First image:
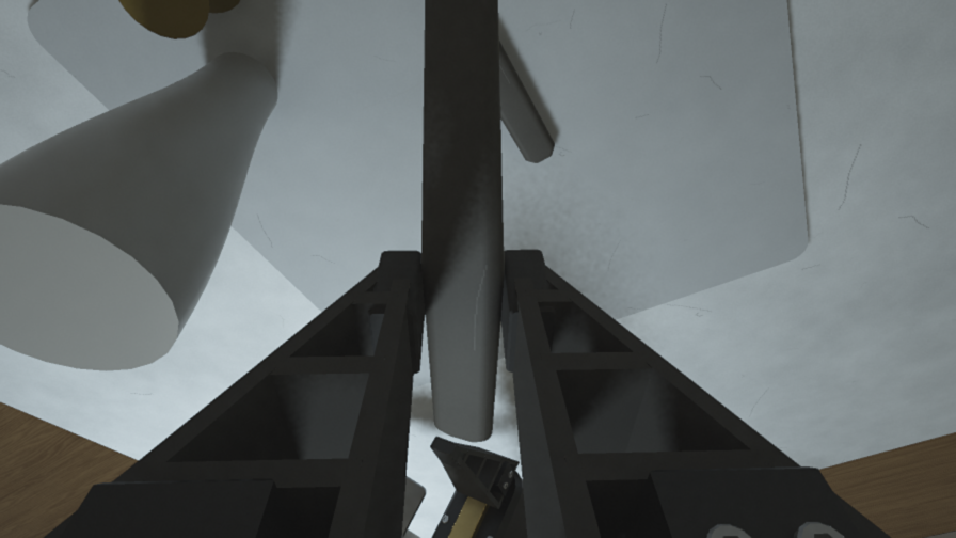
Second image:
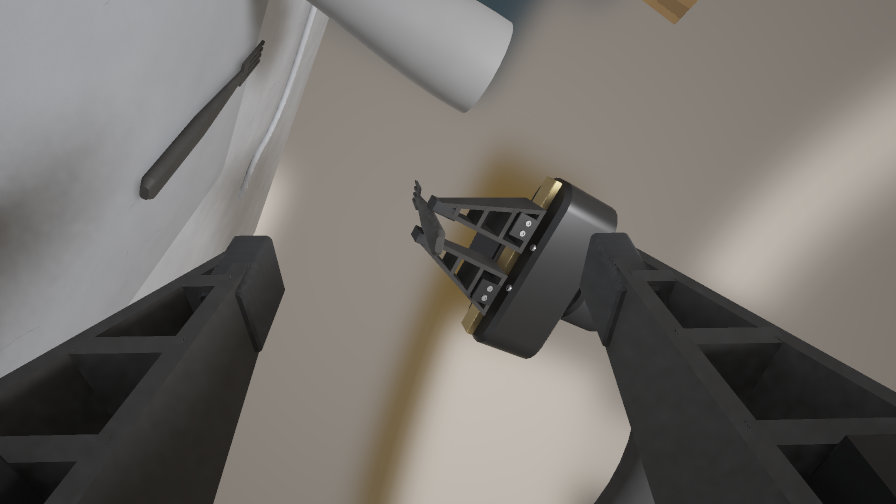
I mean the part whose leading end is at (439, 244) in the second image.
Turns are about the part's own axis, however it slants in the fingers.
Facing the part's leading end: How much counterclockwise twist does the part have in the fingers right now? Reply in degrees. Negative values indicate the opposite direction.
18
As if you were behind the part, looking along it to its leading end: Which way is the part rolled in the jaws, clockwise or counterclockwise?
Clockwise
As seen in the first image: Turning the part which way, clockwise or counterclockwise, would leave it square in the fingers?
Counterclockwise
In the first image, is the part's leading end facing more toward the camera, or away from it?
Away
